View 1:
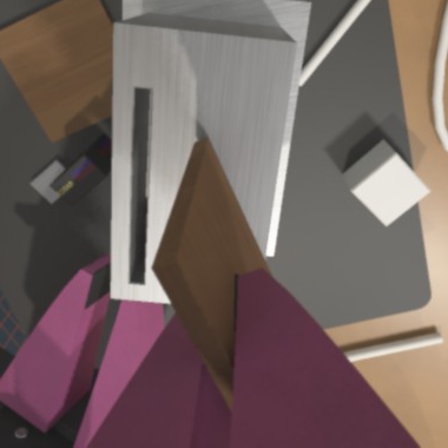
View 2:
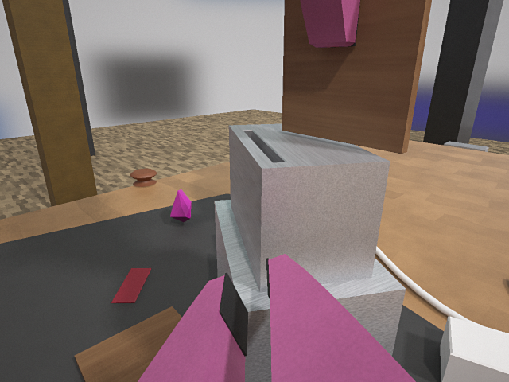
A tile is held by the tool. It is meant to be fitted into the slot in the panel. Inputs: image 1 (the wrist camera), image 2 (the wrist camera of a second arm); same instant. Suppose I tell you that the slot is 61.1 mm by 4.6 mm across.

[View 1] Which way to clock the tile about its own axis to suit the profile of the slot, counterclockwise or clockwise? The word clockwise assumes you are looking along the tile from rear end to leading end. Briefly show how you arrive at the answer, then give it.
Across its leading end, its midline runs from (237, 233) to (251, 228)
Matched to the slot, that would run from (237, 230) to (251, 231)
So it's rolled about 29° counterclockwise
Final answer: Clockwise
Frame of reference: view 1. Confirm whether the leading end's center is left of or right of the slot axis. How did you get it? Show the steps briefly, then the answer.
Leading end at (244, 231), slot at (139, 193)
Gap along the axis ≈ 1.8 mm
Pushed straight in, it lands at (244, 228)
Its miss has a component of 109.6 px right
Scale that way ≈ 3.45 px/mm
Offset = 109.6 / 3.45 = 31.8 mm
Final answer: Right
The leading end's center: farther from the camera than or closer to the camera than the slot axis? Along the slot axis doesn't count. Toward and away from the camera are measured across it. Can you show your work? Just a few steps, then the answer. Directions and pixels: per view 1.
View 1: leading end at (244, 231), slot at (139, 193)
View 2: leading end at (335, 139), slot at (260, 142)
Let g be the gap along the axis, d the offset away from view 1's camera, and s the offset to the right in view 1
s ≈ 31.8 mm
In view 1 it looks -2.8 mm out along the axis: 0.45 g + 0.86 d - 0.23 s = -2.8
In view 2 it looks 1.6 mm out along the axis: 0.98 g - 0.22 d + 0.02 s = 1.6
Solving: g = 1.9 mm, d = 4.2 mm
Final answer: Farther
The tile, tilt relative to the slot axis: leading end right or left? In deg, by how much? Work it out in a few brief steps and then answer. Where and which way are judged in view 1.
Leading end at (244, 231)
20 mm back along its center line: (243, 269)
If it were straight, that would be at (245, 269)
The difference has a component of 1.2 px left
At about 3.95 px/mm, that's 1.2 / 3.95 = 0.3 mm
Its rear end leans asin(0.3 / 20) = 1° that way, so its leading end points right
Final answer: 1° right
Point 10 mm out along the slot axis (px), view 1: (132, 209)
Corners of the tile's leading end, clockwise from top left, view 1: (194, 141), (208, 136), (287, 308), (275, 313)
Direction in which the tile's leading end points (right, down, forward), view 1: [0.02, -0.35, 0.93]
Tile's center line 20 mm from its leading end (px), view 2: (339, 91)
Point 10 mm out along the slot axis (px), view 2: (260, 119)
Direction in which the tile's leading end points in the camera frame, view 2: [0.01, 0.93, 0.36]
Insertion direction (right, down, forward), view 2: [-0.01, 0.94, 0.35]
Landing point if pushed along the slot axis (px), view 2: (334, 143)
